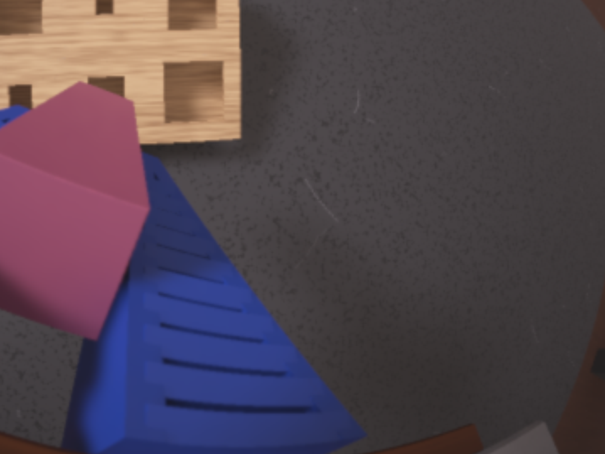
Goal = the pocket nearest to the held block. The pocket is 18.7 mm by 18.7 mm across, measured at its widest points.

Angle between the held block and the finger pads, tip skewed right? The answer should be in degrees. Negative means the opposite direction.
0
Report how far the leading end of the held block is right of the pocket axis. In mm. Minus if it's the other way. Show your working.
Tip at (97, 117), pocket at (106, 95)
Gap along the axis ≈ 77.7 mm
Pushed straight in, it lands at (107, 93)
Its miss has a component of 1.0 px right
Scale that way ≈ 1.98 px/mm
Offset = 1.0 / 1.98 = 0.5 mm
=> 0.5
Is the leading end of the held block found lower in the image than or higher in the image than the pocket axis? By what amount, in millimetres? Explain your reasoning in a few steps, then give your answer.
Tip at (97, 117), pocket at (106, 95)
Gap along the axis ≈ 77.7 mm
Pushed straight in, it lands at (107, 93)
Its miss has a component of 1.5 px up in the image
Scale that way ≈ 1.99 px/mm
Offset = 1.5 / 1.99 = 0.8 mm
=> Higher, 0.8 mm
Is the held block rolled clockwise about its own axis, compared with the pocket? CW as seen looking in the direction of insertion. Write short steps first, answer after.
Across its tip, its midline runs from (70, 107) to (123, 127)
Matched to the pocket, that would run from (68, 118) to (125, 116)
So it's rolled about 23° clockwise
=> Yes
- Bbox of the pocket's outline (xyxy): [87, 75, 125, 114]
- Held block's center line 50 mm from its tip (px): (76, 163)
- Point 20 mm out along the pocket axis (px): (104, 99)
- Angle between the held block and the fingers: 21 deg
